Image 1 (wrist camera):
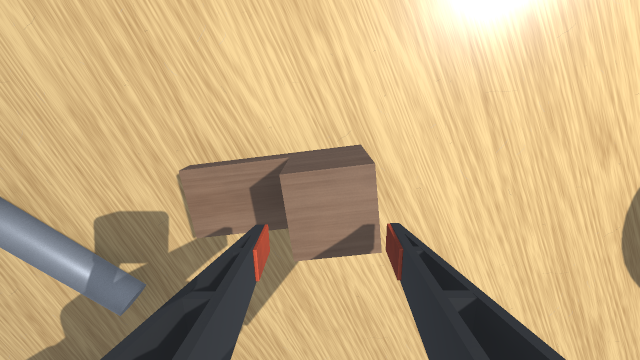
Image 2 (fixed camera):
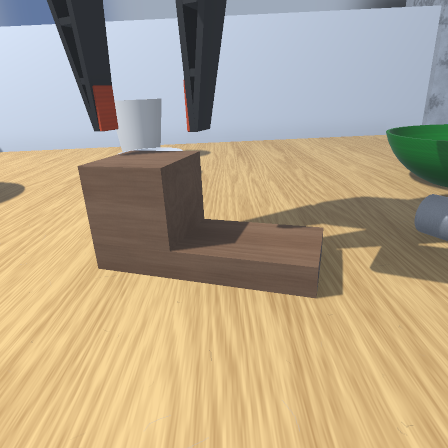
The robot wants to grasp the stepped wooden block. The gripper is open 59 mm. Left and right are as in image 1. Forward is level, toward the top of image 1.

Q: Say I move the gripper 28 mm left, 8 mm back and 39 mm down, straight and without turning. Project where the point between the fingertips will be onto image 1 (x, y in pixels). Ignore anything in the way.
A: [283, 219]

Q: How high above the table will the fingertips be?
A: 39 mm

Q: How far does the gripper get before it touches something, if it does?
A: About 19 mm

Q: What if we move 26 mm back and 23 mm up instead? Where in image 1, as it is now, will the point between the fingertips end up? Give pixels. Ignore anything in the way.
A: [327, 311]

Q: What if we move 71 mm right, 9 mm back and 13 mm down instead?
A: [456, 242]

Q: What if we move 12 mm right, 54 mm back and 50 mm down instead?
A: [343, 272]

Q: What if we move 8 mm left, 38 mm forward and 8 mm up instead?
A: [310, 167]
